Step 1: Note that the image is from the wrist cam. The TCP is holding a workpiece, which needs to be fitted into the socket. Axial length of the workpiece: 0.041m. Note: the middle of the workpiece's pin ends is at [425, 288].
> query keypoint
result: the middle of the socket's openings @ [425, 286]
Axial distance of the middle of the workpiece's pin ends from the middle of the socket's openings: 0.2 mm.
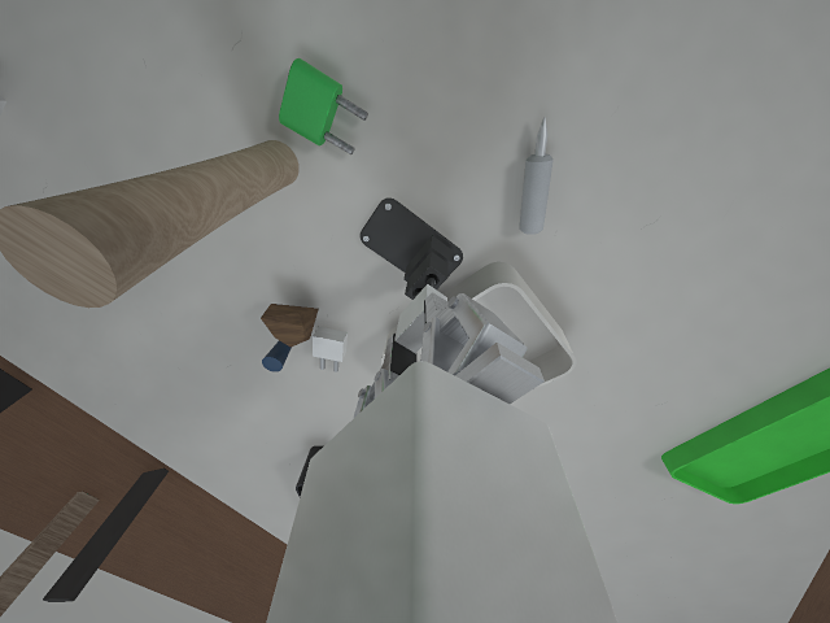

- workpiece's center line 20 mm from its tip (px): [422, 307]
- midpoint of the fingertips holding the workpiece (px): [420, 324]
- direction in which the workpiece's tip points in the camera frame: [0.09, -0.57, 0.81]
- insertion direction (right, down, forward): [0.09, -0.57, 0.82]
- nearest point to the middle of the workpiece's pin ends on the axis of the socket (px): [425, 287]
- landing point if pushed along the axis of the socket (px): [425, 288]

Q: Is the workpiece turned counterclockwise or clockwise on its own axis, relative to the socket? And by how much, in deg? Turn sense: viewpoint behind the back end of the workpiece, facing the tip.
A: 0.0 deg

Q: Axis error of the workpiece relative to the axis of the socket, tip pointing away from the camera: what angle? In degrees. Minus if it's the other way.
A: -0.1

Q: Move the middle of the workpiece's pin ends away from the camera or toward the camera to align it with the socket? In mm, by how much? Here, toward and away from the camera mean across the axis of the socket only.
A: toward, 0.9 mm

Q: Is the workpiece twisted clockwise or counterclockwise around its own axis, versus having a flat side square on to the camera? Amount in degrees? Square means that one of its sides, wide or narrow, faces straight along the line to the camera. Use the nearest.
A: clockwise, 31.5 deg
